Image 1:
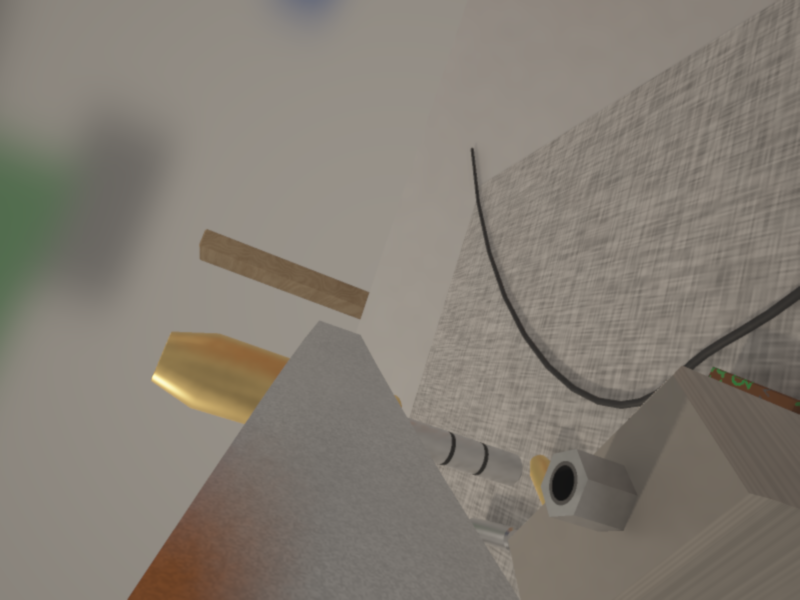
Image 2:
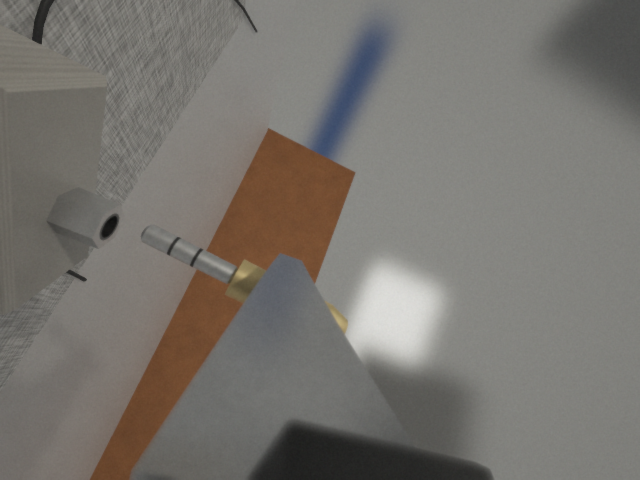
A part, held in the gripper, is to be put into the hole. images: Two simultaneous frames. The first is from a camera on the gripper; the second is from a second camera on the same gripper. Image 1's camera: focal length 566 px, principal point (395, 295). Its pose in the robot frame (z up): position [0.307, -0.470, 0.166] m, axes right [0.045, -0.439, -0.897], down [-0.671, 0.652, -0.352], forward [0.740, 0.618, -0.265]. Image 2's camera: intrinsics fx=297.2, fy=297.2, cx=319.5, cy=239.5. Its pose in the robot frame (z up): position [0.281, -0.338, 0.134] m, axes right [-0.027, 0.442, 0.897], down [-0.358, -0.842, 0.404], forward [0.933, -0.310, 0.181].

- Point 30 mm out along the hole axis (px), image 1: (431, 440)
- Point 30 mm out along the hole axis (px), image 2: (206, 265)
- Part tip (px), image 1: (515, 471)
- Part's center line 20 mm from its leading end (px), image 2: (205, 262)

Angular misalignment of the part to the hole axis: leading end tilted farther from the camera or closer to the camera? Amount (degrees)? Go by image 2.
0 degrees
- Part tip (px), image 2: (145, 231)

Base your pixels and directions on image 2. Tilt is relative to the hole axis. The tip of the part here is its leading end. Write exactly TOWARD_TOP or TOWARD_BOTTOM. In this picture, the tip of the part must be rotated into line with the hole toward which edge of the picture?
TOWARD_BOTTOM

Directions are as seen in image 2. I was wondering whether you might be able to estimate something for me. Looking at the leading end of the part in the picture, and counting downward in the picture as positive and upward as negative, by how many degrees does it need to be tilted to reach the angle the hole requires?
+5°
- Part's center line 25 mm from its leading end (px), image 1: (408, 436)
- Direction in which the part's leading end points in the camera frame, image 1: [0.87, 0.36, 0.34]
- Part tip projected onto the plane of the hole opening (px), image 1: (554, 483)
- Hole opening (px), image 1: (562, 482)
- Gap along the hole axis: 9.5 mm
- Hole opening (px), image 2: (109, 226)
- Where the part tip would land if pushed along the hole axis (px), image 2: (113, 218)

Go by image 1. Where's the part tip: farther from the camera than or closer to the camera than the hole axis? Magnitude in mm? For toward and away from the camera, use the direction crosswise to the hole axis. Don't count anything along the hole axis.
2.6 mm farther

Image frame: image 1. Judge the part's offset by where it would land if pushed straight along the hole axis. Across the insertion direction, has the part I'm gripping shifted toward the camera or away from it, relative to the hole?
It has shifted away from the camera.
